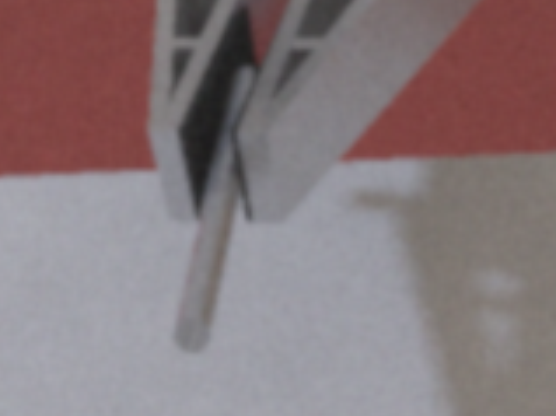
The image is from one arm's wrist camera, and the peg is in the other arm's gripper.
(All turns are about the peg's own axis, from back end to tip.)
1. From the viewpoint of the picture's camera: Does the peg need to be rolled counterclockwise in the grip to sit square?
Yes
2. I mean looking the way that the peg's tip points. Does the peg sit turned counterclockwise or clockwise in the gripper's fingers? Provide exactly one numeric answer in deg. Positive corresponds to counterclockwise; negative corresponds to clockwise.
22
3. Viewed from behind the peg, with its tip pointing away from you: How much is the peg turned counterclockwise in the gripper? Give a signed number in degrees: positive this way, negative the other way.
22
